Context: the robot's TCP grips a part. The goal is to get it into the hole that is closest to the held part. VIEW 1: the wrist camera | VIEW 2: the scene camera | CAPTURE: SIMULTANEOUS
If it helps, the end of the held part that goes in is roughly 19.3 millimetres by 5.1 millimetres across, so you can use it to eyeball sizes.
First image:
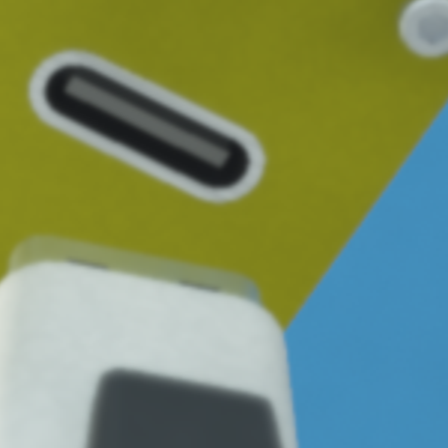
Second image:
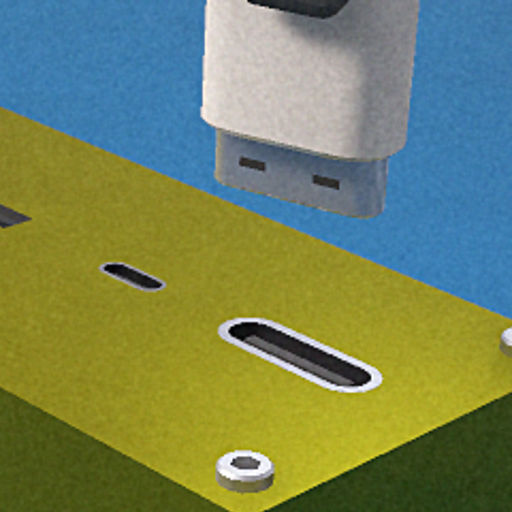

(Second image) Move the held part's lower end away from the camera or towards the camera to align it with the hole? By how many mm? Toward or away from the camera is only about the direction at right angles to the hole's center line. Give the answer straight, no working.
away, 1.6 mm
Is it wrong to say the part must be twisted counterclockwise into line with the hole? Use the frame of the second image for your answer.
Yes
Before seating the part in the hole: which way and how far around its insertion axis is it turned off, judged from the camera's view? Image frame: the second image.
counterclockwise 16°
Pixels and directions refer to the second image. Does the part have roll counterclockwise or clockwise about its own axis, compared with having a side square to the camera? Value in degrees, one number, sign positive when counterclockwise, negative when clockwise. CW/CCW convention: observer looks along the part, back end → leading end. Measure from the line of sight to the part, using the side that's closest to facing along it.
-25
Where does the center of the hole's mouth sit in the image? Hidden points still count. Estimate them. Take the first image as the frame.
x=147, y=127
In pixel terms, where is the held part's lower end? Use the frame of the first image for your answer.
x=135, y=280
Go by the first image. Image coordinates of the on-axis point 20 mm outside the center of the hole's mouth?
x=147, y=266
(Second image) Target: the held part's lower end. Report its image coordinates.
x=298, y=194
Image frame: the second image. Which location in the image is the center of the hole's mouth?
x=298, y=354
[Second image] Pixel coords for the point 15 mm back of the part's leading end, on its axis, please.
x=308, y=54
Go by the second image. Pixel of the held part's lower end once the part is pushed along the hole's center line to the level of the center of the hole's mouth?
x=287, y=359
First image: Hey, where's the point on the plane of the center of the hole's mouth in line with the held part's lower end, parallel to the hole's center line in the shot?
x=137, y=145
